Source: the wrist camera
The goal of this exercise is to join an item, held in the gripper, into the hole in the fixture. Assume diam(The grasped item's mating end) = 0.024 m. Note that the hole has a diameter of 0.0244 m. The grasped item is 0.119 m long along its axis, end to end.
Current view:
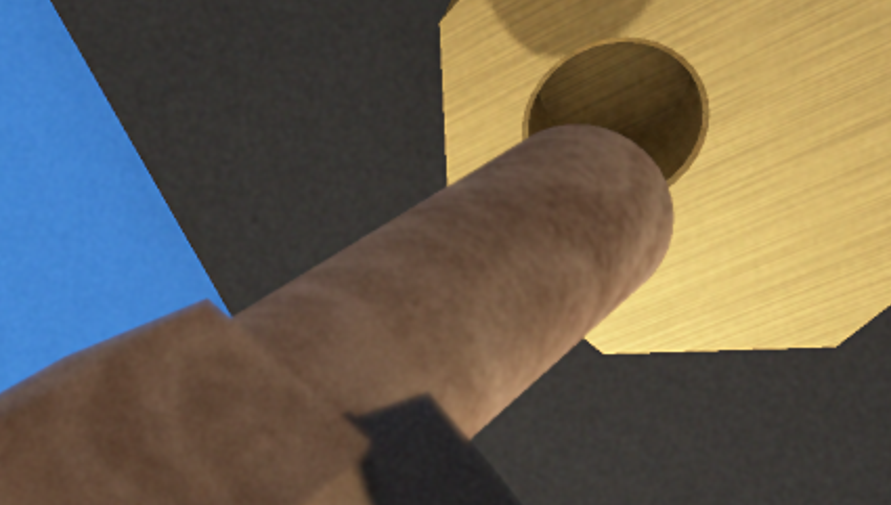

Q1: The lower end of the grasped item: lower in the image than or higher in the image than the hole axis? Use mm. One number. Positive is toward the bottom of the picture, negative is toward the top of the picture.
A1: 1.4

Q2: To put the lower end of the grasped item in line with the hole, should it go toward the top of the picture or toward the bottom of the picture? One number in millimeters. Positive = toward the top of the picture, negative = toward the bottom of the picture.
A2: 1.4

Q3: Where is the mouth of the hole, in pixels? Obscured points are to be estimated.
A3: (613, 125)

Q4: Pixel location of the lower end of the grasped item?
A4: (575, 217)

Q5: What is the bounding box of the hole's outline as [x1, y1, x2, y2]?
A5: [527, 43, 702, 202]

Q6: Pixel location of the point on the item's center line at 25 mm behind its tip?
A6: (491, 279)

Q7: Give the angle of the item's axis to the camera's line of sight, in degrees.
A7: 26.3

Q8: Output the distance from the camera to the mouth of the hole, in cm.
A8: 23.0 cm

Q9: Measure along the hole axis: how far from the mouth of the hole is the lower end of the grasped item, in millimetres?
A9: Unclear from nearly end-on: roughly 39 to 63 mm. A side view would settle it.

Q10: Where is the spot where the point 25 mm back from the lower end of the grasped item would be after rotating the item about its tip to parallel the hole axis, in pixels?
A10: (570, 287)

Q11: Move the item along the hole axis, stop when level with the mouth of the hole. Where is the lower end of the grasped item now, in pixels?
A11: (581, 131)
